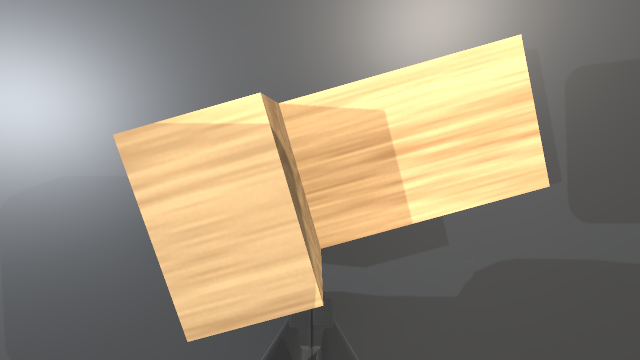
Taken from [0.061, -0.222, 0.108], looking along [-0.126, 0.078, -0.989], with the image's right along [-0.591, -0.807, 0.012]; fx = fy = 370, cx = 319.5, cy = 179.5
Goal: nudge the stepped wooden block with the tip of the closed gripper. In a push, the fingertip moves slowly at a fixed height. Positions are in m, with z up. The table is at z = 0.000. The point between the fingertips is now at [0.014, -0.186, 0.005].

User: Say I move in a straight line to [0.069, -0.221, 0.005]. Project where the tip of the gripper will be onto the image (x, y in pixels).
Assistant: [295, 100]

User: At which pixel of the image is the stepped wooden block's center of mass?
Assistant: [323, 172]

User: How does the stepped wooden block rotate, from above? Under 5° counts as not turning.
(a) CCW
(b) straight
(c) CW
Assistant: c
